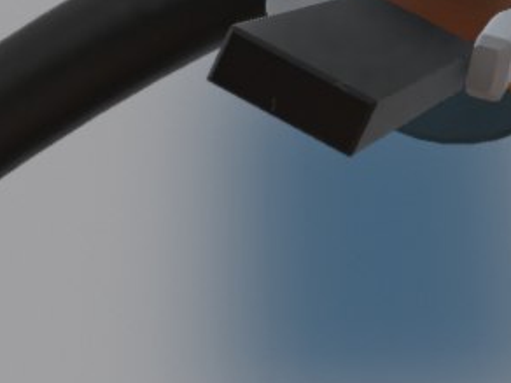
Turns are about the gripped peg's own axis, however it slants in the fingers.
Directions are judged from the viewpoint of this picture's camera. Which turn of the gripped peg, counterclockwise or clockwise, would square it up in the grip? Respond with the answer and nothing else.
counterclockwise

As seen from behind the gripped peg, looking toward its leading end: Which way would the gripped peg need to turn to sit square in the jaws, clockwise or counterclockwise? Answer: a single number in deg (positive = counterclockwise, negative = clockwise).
-12.1

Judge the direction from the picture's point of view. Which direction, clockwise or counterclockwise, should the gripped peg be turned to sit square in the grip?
counterclockwise

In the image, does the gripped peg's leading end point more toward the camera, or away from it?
toward

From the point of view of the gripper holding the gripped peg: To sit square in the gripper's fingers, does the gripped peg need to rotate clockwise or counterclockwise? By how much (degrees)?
12.1° clockwise
